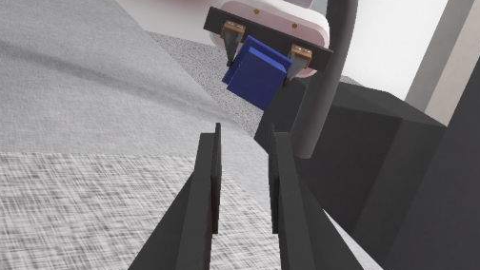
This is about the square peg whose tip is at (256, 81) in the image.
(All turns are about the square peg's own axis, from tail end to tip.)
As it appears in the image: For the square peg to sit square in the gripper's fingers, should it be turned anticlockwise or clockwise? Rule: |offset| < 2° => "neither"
anticlockwise
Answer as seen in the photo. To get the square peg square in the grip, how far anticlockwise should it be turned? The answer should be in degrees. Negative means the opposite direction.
10.4
